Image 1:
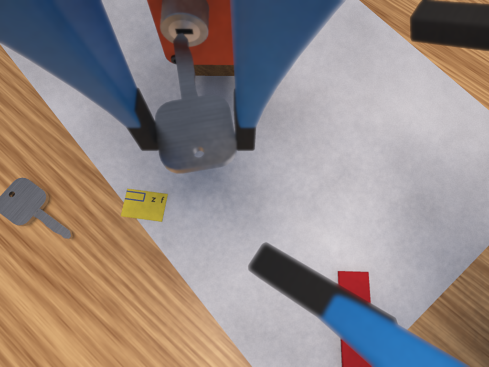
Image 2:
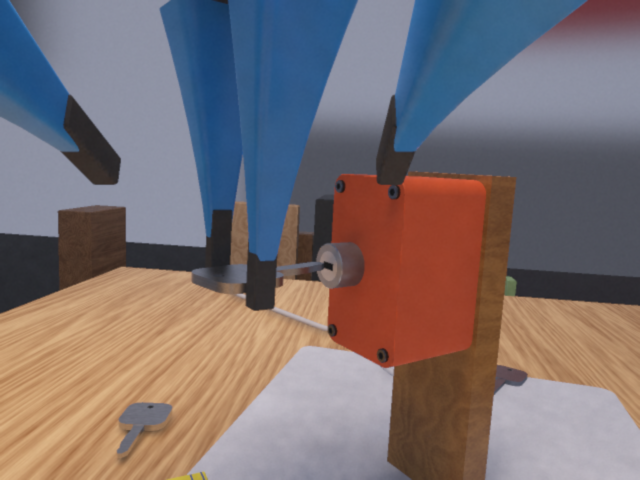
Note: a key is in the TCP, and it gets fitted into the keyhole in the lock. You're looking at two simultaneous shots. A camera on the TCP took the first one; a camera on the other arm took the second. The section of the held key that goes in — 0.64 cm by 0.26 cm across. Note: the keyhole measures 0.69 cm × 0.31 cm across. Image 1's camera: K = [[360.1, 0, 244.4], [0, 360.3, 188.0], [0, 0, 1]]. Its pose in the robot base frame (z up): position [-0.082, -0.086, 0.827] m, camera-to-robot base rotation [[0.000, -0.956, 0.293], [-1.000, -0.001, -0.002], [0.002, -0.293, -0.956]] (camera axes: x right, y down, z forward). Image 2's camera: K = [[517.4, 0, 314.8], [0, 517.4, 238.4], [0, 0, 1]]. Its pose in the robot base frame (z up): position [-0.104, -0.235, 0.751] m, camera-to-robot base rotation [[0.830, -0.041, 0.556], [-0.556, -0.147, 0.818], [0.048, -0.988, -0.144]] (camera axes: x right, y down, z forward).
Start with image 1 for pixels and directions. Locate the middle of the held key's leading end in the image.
(180, 36)
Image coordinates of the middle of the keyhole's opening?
(184, 31)
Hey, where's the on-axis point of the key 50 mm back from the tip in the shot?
(198, 151)
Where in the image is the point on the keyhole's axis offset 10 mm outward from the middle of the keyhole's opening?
(183, 52)
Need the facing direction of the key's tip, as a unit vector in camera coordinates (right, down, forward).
[-0.18, -0.94, 0.29]
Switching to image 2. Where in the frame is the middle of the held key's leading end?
(322, 265)
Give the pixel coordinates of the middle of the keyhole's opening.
(328, 266)
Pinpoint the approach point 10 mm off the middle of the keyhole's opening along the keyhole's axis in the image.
(308, 267)
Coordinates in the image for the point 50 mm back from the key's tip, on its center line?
(221, 280)
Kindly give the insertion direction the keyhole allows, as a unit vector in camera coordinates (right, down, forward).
[0.83, -0.04, 0.56]
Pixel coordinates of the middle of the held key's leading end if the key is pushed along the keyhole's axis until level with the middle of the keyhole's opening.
(326, 265)
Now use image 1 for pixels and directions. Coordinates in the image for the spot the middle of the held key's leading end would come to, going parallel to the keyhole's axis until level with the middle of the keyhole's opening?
(181, 31)
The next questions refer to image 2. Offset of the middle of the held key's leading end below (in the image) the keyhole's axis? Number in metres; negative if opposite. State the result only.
-0.0004
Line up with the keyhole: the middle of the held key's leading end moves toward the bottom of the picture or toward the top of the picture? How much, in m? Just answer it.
Down, 0.0004 m
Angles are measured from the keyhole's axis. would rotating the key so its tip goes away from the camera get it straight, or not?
no
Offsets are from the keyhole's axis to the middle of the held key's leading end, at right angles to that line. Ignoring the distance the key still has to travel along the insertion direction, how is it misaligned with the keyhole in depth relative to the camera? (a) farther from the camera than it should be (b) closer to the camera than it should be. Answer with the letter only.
a
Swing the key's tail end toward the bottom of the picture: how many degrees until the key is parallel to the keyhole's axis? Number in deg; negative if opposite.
-2
